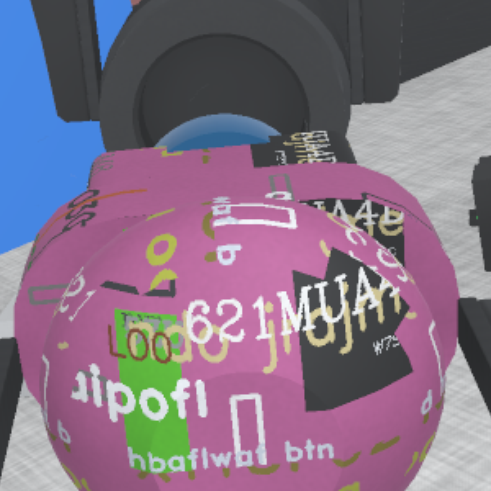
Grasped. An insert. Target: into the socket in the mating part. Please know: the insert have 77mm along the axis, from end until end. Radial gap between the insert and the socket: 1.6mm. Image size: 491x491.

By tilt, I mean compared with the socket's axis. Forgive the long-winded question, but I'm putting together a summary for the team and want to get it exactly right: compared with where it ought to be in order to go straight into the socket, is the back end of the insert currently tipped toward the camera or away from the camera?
Toward
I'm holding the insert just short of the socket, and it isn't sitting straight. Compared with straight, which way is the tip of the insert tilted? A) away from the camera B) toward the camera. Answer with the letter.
A
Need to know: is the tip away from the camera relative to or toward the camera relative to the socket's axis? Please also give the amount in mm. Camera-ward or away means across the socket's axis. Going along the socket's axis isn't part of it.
Away, 2 mm
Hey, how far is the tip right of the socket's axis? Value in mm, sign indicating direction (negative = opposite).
3
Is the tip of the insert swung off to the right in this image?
No.
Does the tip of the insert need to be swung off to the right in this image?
Yes.
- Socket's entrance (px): (220, 119)
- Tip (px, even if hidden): (222, 192)
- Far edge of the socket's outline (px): (206, 195)
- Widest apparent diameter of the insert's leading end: 162 px
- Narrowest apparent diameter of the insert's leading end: 149 px
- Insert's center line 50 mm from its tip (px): (235, 335)
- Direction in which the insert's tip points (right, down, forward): [0.02, -0.39, 0.92]
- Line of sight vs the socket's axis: 20 degrees
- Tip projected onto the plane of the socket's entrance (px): (233, 130)
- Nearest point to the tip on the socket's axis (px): (207, 181)
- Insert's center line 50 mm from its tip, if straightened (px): (196, 341)
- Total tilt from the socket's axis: 6 degrees
